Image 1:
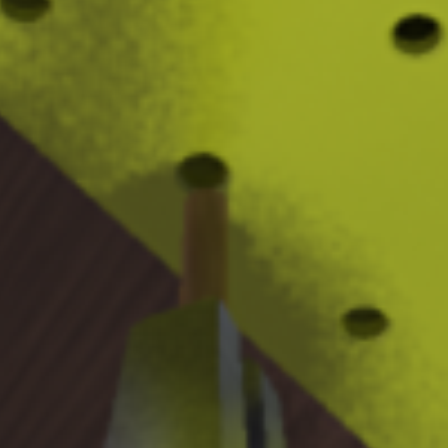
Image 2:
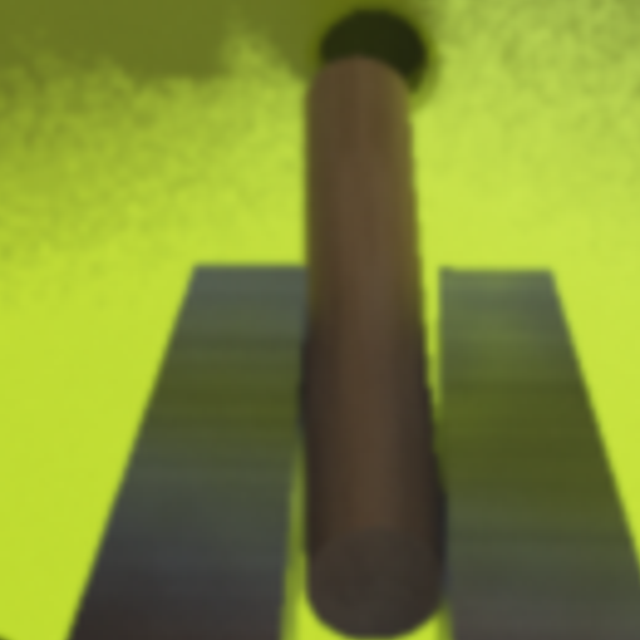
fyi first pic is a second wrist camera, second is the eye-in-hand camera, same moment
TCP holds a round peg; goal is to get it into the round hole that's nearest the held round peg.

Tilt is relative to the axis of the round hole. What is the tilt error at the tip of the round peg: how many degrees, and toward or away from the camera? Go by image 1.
2° away from the camera
